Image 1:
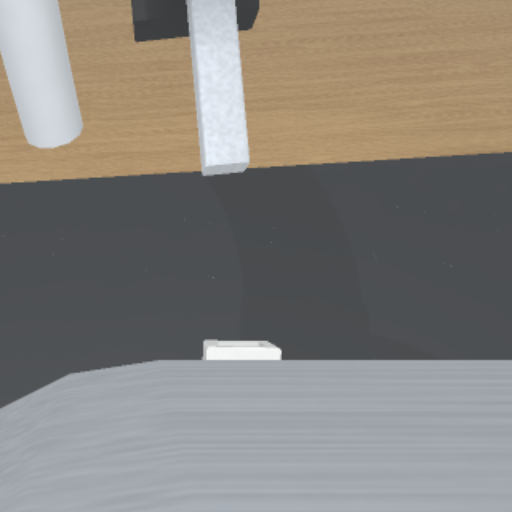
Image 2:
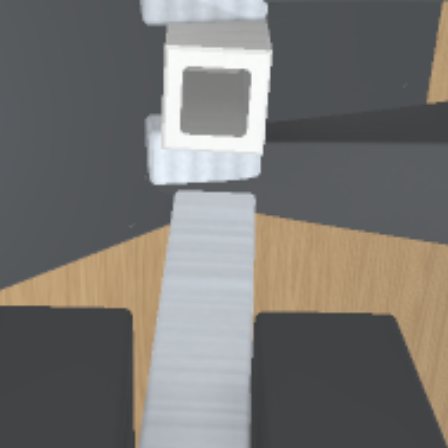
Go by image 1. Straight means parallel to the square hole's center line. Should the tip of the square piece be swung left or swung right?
It should be swung left.
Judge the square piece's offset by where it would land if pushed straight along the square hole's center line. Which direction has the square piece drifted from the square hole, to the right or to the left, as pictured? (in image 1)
It has drifted to the left.
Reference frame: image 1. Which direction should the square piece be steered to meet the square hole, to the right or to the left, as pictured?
It should be steered to the right.
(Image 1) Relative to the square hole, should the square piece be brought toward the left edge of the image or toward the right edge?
It should be brought toward the right edge.
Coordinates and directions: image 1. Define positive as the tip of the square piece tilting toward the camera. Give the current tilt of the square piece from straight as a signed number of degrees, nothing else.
2
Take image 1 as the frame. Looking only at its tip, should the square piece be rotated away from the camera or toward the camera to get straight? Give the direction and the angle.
Away from the camera, 2°
